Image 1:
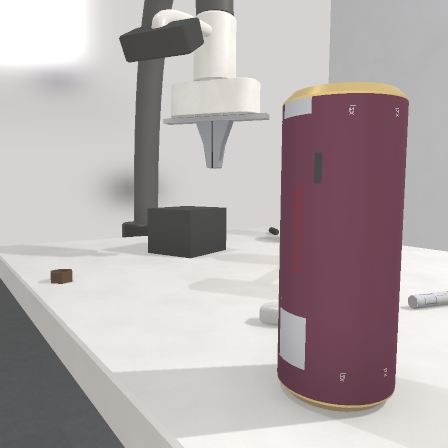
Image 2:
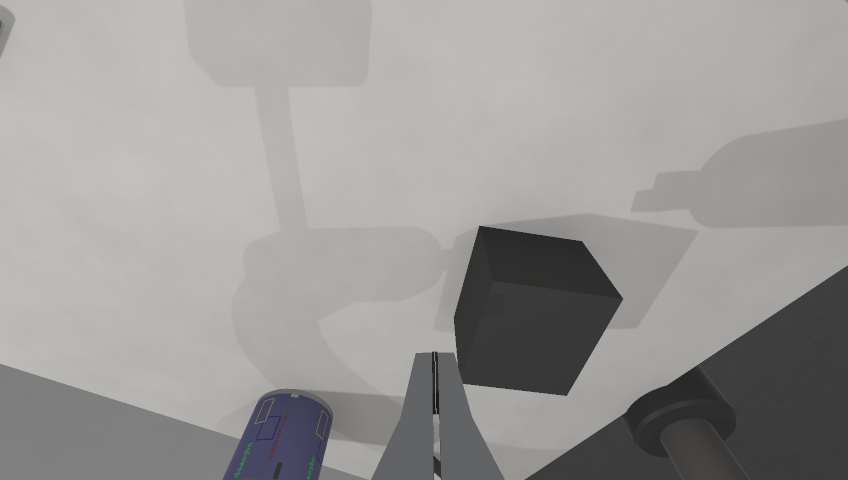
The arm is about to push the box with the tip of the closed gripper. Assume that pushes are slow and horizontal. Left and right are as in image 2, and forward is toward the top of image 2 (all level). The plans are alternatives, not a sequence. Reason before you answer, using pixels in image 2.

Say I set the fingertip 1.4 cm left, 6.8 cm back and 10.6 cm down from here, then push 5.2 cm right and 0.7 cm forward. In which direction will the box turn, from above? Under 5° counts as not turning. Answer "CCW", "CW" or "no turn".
Center of mass: (522, 310)
Path: (412, 310) to (482, 303)
Looking along the push, its line passes 1.1 cm right of the center of mass.
Pushing on the right turns it counterclockwise.
Answer: CCW

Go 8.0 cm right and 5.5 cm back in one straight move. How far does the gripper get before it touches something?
Path of the gripper's tip: (435, 361) to (599, 441)
Height above the table: 11.3 cm to 11.3 cm
Nothing is in the way.
Answer: All the way

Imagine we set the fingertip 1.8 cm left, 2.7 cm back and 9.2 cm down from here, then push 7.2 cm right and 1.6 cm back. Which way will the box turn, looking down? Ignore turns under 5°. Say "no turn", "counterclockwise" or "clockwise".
Center of mass: (522, 310)
Path: (405, 278) to (511, 298)
Looking along the push, its line passes 0.1 cm left of the center of mass.
That leaves almost no lever to turn it.
Answer: no turn

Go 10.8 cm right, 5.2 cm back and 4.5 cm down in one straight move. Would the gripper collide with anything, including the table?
Path of the gripper's tip: (435, 361) to (616, 362)
Height above the table: 11.3 cm to 6.8 cm
Nothing is in the way.
Answer: No.

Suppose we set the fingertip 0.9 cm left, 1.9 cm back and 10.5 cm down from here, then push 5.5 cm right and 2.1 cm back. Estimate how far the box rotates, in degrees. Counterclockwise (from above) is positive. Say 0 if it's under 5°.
Center of mass: (522, 310)
Path: (419, 257) to (496, 283)
The line of the push goes through the center of mass.
That leaves almost no lever to turn it.
Answer: 0
